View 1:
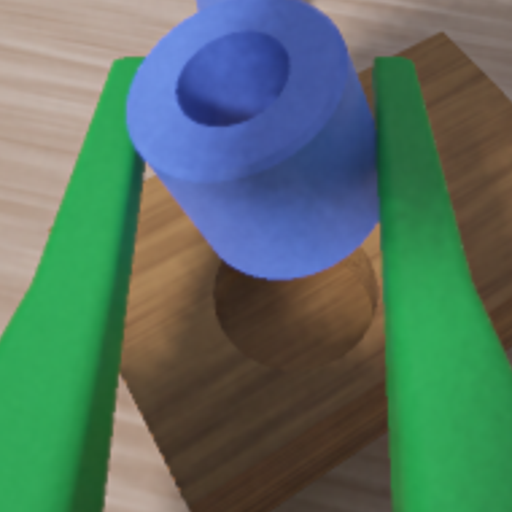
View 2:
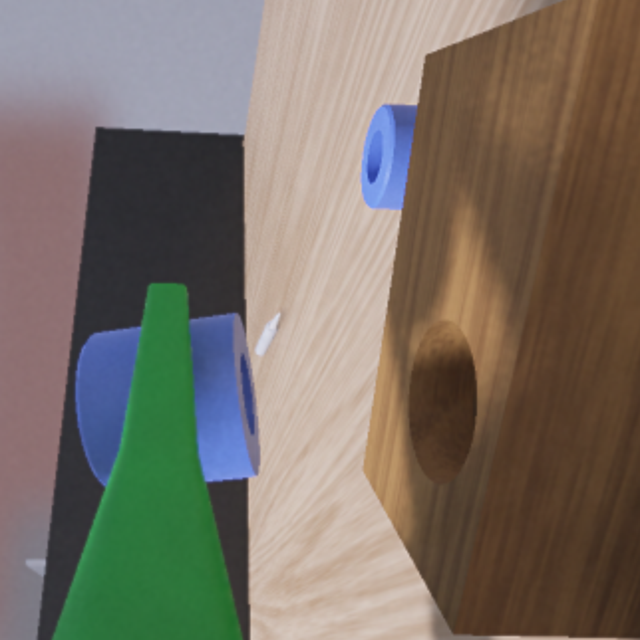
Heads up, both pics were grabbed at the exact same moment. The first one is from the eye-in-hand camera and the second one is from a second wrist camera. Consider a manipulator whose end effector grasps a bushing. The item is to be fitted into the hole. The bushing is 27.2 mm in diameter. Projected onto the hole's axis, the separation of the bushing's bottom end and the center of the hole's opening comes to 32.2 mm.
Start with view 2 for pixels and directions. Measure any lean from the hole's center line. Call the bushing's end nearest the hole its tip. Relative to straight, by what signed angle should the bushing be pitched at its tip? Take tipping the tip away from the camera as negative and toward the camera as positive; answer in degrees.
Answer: -13°

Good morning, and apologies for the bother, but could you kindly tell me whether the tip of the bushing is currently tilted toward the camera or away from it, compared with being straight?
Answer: Toward
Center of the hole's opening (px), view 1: (295, 289)
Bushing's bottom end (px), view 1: (293, 187)
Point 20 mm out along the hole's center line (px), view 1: (293, 231)
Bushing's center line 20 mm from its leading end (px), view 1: (246, 102)
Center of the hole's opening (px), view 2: (438, 401)
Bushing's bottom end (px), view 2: (247, 394)
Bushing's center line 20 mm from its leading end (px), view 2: (132, 408)
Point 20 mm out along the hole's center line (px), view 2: (320, 397)
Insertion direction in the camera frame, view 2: [1.00, 0.04, 0.04]
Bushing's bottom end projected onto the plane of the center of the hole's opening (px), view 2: (438, 401)
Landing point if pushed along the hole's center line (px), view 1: (296, 289)

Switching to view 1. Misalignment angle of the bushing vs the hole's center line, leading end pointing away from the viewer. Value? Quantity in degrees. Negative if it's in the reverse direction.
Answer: -1

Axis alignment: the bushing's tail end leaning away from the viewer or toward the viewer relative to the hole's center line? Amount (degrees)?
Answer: Away, 1 degree
